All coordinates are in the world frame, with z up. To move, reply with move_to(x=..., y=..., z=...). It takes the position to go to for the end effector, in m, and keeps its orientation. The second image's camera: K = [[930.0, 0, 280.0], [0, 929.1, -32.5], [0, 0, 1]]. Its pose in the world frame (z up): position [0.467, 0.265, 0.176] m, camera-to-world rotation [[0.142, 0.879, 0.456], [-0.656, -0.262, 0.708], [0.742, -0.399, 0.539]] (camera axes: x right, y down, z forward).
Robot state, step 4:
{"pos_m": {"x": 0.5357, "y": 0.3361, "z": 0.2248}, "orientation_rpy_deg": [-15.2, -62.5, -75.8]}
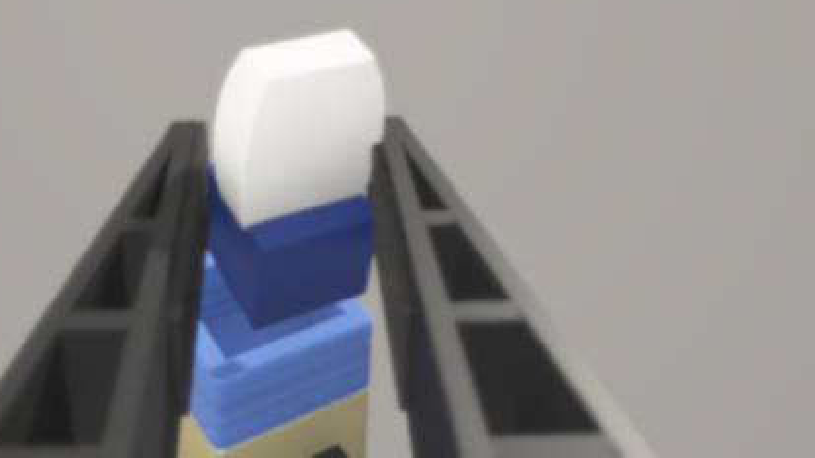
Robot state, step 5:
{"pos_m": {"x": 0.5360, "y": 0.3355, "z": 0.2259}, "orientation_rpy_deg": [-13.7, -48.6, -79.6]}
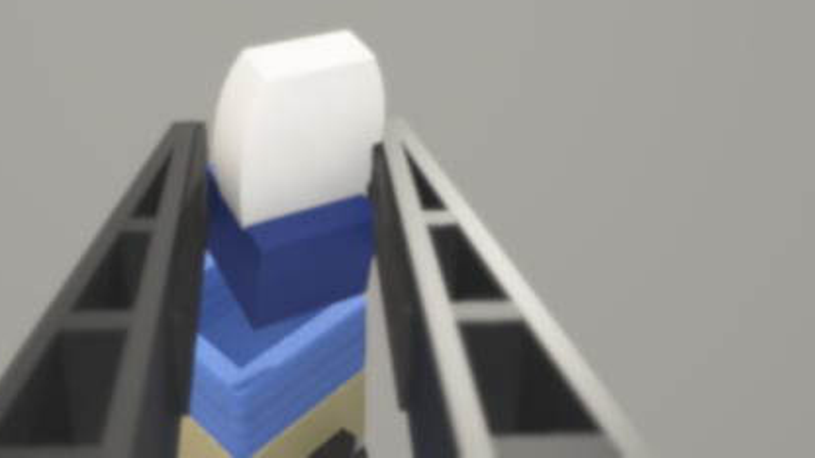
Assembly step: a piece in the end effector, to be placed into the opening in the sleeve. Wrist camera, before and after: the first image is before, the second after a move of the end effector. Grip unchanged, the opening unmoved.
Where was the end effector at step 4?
{"x": 0.5357, "y": 0.3361, "z": 0.2248}
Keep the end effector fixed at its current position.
move_to(x=0.5360, y=0.3355, z=0.2259)
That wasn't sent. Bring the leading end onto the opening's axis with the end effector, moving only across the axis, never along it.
move_to(x=0.5360, y=0.3420, z=0.2256)
